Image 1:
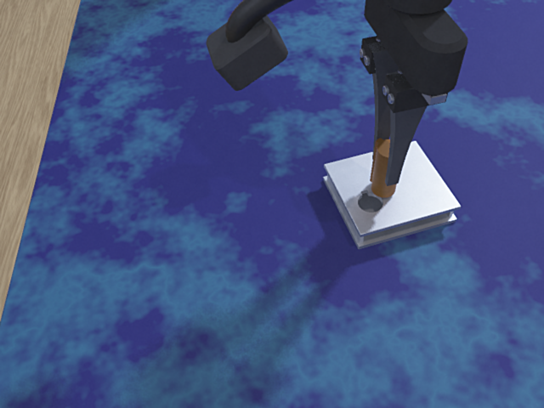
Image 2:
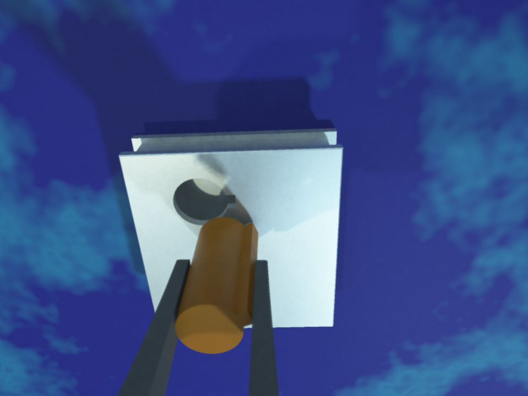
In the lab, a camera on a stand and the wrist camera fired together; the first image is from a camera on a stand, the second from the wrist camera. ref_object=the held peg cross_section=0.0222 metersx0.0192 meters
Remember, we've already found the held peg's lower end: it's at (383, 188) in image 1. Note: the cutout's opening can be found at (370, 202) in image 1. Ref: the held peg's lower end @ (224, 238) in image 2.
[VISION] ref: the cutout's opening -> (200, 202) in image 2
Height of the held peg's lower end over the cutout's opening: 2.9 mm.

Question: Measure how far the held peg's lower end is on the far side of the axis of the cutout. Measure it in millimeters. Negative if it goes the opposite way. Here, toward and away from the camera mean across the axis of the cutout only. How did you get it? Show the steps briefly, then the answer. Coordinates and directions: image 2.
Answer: Image 2: tip at (224, 238), cutout at (200, 202)
Image 1: tip at (383, 188), cutout at (370, 202)
Let g be the gap along the axis, d the offset away from image 2's camera, and s the offset to the right in image 2
s ≈ 11.5 mm
In image 2 it looks 10.4 mm out along the axis: 0.52 g + 0.85 d - 0.06 s = 10.4
In image 1 it looks 8.2 mm across the axis (right is positive): 0.97 d - 0.24 s = 8.2
Solving: g = 2.9 mm, d = 11.3 mm
=> 11.3
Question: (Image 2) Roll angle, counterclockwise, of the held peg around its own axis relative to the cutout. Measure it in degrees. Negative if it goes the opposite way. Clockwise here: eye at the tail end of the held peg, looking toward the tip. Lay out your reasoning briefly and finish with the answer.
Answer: Across its tip, its midline runs from (198, 248) to (251, 229)
Matched to the cutout, that would run from (194, 239) to (254, 237)
So it's rolled about 21° counterclockwise
=> 21
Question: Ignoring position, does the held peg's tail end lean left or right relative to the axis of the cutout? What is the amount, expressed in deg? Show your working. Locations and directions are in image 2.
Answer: Tip at (224, 238)
30 mm back along its center line: (215, 294)
If it were straight, that would be at (215, 294)
The difference has a component of 0.0 px left
At about 3.24 px/mm, that's 0.0 / 3.24 = 0.0 mm
Its tail end leans asin(0.0 / 30) = 0° that way
=> 0°
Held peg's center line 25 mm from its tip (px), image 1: (387, 166)
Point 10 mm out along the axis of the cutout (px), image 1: (371, 194)
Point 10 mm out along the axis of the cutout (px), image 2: (195, 217)
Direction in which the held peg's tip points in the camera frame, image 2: [0.02, -0.49, 0.87]
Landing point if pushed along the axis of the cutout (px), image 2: (225, 234)
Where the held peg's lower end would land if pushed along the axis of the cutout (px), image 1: (382, 190)
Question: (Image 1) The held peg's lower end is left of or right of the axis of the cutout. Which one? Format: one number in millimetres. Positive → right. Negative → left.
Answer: 8.0
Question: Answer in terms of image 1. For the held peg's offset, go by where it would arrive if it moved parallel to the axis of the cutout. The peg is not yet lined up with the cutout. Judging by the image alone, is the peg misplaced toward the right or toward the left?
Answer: Toward the right
